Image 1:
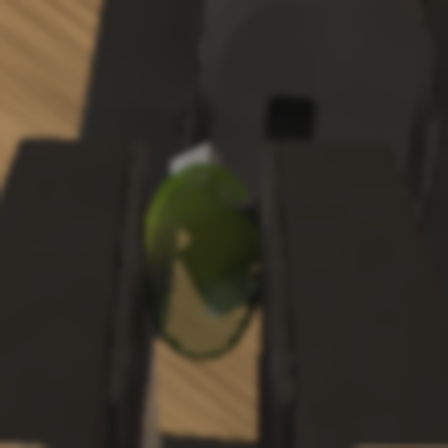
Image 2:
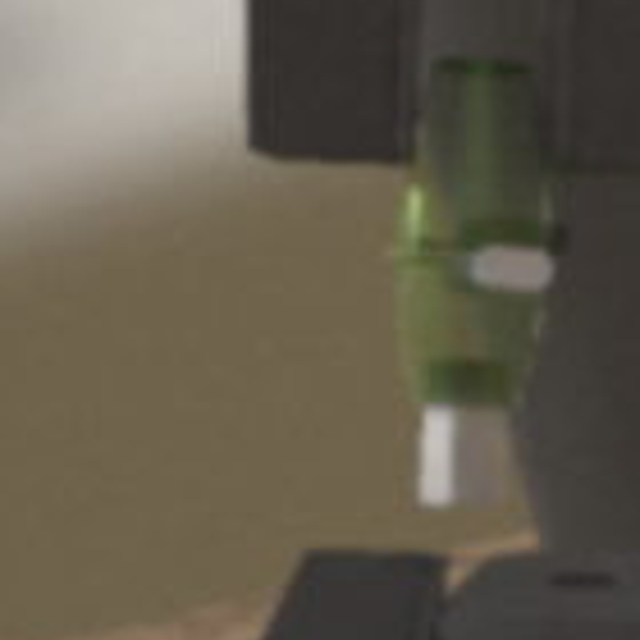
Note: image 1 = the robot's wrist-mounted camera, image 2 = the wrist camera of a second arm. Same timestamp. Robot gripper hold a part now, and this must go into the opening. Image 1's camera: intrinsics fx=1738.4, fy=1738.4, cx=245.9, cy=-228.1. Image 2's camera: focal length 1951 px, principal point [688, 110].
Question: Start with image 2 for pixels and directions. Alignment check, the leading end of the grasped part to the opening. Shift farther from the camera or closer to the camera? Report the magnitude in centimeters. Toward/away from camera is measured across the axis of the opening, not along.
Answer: Farther, 0.3 cm

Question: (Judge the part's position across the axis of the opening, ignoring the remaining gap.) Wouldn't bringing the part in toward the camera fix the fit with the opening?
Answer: No

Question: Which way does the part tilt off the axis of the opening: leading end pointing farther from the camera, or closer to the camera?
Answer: Closer

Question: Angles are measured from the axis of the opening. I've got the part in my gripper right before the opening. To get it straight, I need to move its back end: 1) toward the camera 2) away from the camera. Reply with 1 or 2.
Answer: 1

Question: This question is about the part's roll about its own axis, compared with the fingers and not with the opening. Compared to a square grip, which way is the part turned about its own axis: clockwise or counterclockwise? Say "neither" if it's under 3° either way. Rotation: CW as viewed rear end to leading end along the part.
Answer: Counterclockwise

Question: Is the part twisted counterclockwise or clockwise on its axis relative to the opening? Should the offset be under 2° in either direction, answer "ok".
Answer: Counterclockwise

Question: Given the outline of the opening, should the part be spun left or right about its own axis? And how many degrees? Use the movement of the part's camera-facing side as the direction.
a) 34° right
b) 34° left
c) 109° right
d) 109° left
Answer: b
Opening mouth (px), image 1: [291, 121]
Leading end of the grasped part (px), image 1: [201, 171]
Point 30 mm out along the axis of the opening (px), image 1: [308, 314]
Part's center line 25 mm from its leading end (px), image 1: [203, 303]
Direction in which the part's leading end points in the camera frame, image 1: [-0.03, -0.15, 0.99]
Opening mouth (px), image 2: [582, 580]
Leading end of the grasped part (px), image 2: [460, 504]
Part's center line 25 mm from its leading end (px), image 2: [481, 107]
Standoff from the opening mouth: 0.5 cm
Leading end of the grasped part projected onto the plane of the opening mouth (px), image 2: [457, 585]
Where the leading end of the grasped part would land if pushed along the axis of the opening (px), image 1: [201, 144]

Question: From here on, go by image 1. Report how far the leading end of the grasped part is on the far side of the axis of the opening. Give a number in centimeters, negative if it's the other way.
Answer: 0.2

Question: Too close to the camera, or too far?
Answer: Too far.
